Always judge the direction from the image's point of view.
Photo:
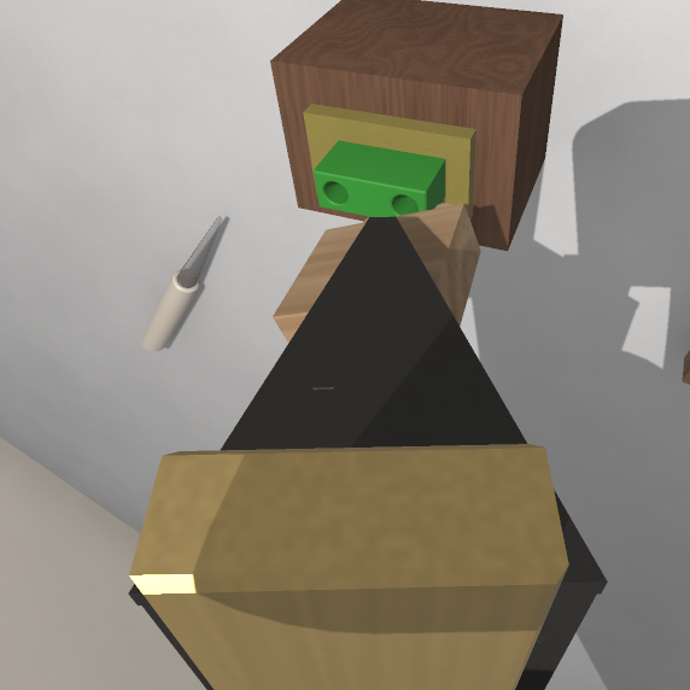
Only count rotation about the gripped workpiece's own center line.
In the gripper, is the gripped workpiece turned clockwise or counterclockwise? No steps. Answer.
counterclockwise

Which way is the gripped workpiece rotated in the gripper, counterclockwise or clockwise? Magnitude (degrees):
counterclockwise, 22 degrees
